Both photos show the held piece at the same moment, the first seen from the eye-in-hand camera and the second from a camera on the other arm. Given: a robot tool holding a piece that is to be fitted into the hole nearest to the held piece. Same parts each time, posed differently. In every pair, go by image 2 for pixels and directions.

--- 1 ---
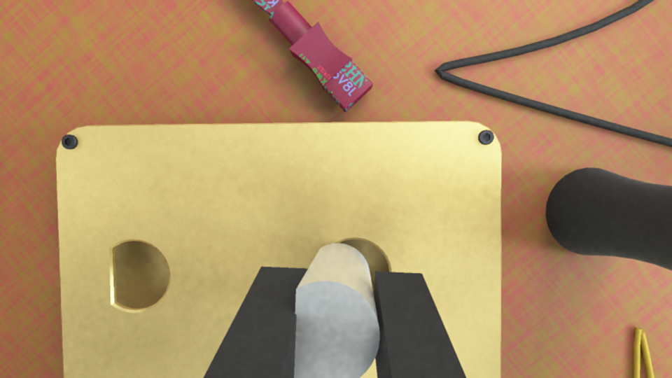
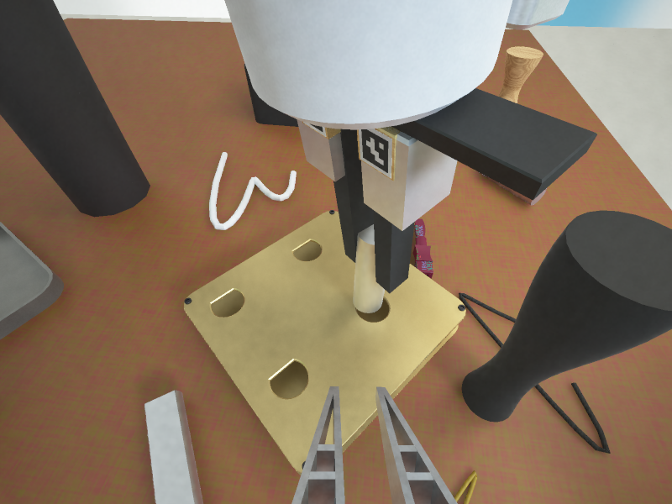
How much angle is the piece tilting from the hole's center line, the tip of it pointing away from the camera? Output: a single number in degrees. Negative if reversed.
-3
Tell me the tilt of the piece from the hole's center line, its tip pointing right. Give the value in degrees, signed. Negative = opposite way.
-1
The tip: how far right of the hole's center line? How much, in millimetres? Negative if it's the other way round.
-4.2
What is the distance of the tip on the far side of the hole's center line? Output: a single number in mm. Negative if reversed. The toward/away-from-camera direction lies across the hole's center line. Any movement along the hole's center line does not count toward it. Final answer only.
3.6
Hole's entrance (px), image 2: (372, 306)
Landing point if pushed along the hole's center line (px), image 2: (367, 301)

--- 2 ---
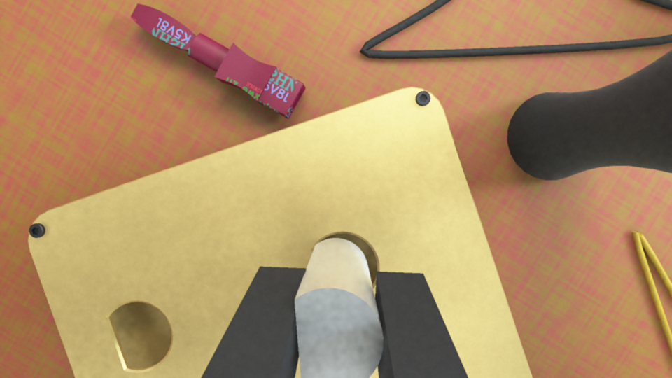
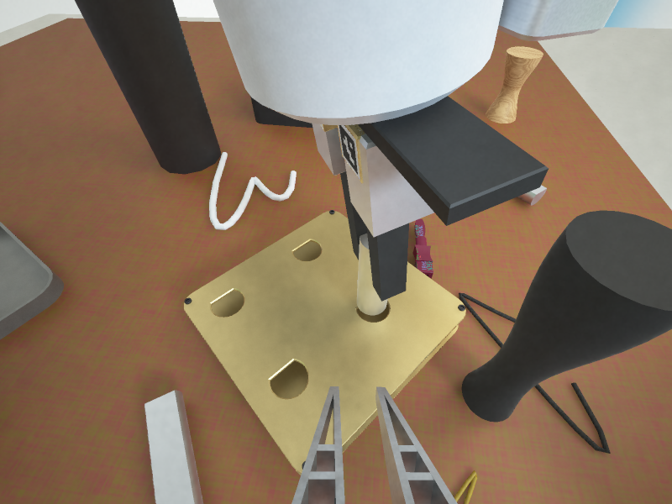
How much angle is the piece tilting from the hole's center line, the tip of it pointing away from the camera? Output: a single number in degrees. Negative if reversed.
1
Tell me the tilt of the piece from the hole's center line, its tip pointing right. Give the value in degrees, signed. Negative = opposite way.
0
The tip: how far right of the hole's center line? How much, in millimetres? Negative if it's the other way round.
-1.2
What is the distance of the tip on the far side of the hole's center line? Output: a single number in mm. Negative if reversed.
1.9
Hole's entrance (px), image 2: (372, 306)
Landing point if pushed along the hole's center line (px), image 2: (371, 304)

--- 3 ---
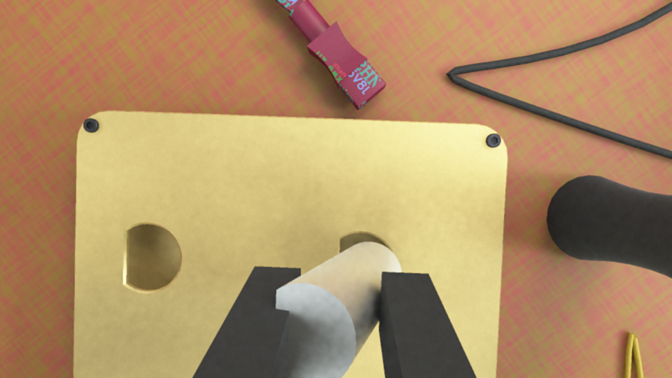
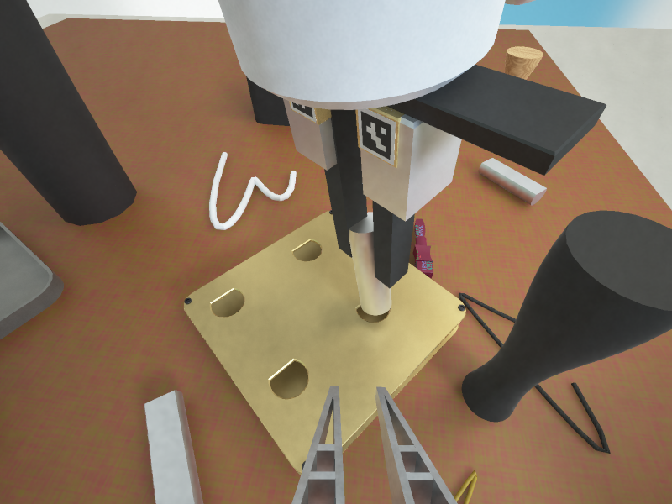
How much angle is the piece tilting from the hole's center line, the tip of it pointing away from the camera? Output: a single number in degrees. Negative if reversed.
-9
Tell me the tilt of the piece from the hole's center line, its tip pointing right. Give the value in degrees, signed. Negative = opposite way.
11
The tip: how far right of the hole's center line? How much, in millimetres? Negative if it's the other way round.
2.0
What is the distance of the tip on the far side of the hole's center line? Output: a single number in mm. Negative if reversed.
-2.0
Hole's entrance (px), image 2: (372, 306)
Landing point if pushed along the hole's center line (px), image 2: (375, 309)

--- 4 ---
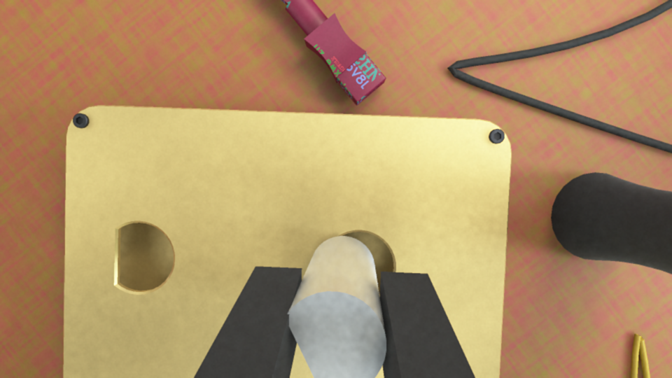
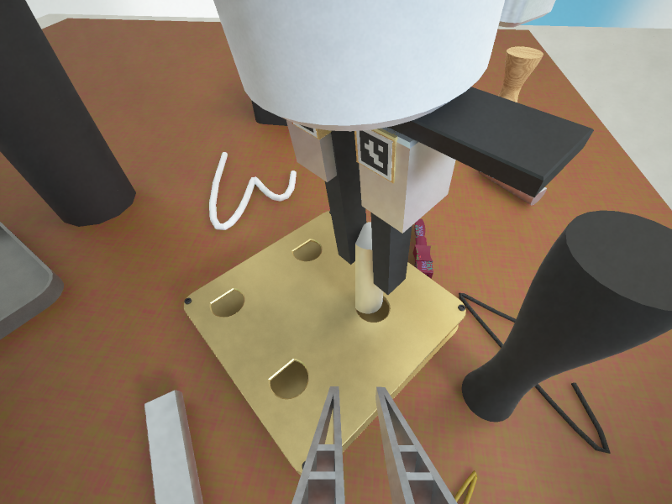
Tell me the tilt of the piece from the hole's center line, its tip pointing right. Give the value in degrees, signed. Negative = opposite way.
2
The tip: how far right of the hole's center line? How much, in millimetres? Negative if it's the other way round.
-4.3
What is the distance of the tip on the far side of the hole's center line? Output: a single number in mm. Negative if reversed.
3.2
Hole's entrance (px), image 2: (372, 306)
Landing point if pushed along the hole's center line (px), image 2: (367, 302)
